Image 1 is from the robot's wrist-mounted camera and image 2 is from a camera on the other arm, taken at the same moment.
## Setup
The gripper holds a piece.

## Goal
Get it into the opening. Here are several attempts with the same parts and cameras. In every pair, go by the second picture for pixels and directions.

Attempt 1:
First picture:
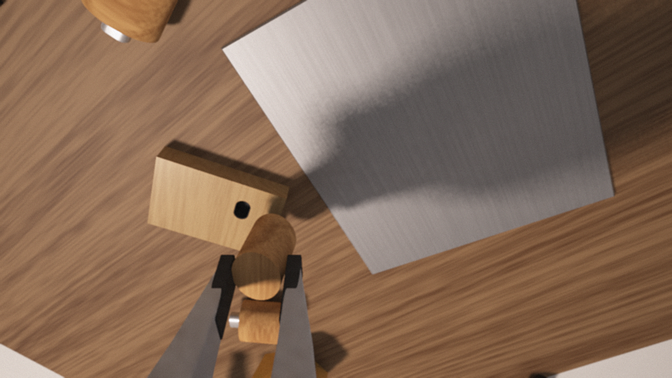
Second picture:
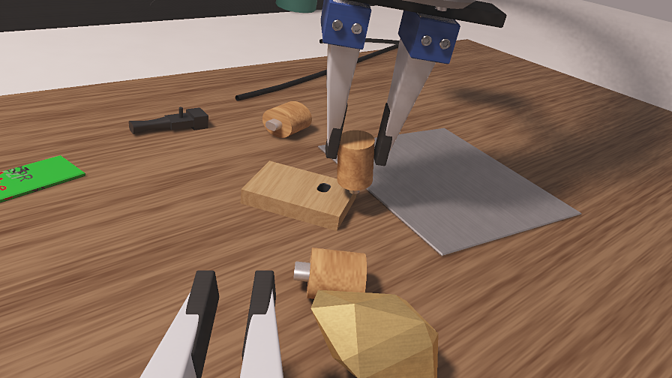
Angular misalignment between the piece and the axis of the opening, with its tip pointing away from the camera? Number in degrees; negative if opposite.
-1
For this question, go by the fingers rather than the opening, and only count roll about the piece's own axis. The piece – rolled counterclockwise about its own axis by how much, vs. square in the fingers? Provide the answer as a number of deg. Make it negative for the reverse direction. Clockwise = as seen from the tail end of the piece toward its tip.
-7
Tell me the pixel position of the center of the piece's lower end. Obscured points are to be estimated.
[354, 190]

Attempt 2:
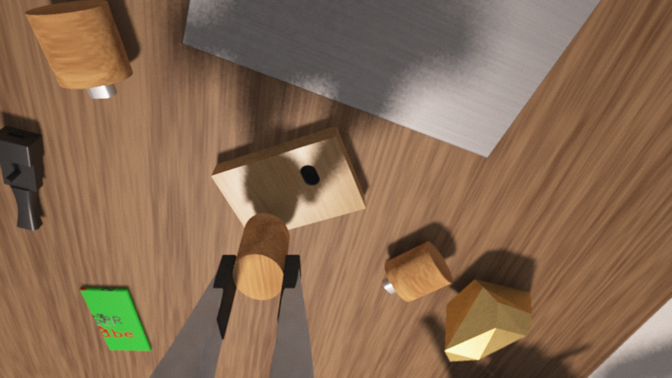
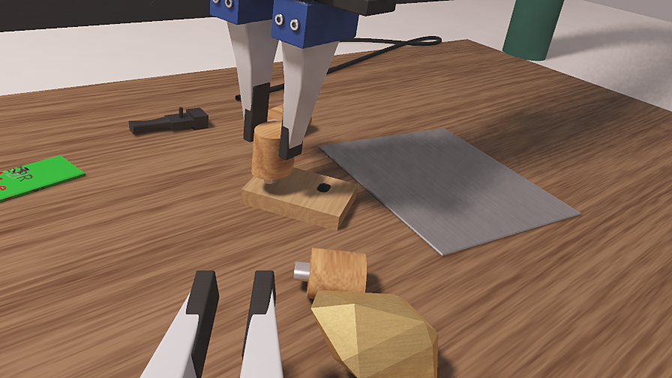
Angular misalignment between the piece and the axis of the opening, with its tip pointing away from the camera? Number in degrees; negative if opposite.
0
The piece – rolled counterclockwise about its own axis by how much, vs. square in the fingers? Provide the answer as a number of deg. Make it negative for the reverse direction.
0
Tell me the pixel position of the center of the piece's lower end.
[271, 180]

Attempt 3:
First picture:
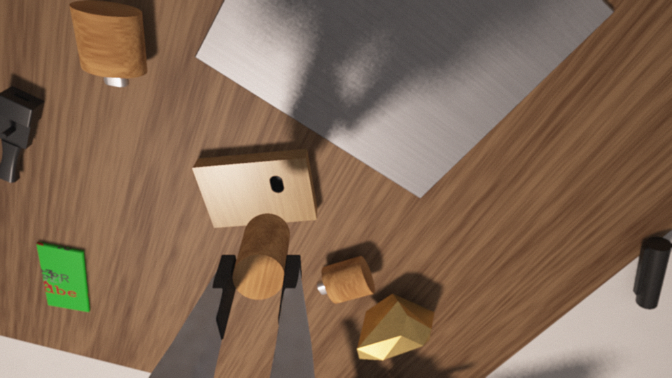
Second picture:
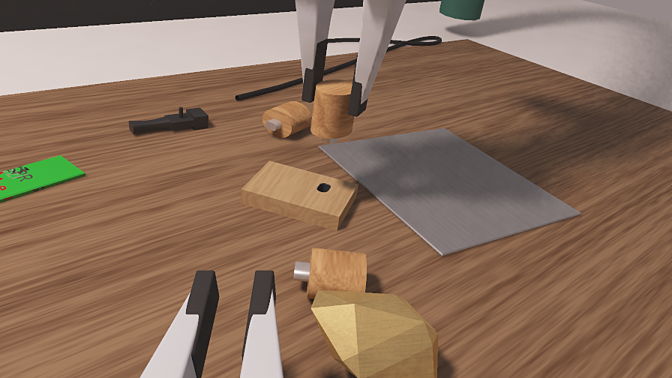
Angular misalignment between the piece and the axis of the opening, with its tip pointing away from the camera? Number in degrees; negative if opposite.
1
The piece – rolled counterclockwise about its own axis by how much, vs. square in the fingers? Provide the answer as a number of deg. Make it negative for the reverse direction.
-16
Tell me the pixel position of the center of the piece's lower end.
[329, 140]

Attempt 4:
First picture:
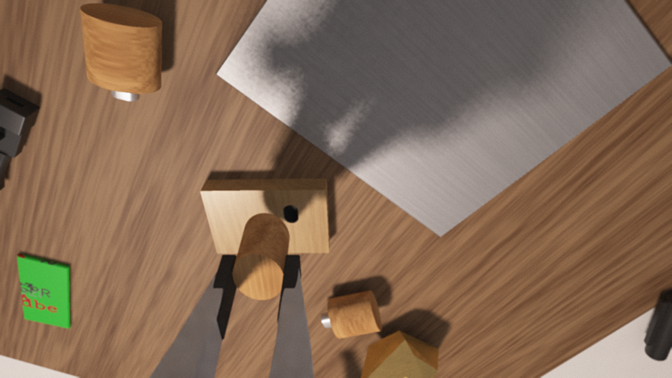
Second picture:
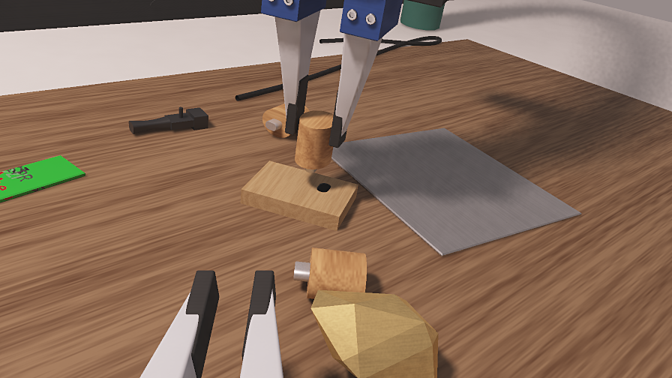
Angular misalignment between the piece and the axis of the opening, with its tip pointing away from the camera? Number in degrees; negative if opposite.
1
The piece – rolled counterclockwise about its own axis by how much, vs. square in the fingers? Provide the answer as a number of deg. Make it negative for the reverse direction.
0
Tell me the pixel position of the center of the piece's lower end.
[311, 169]
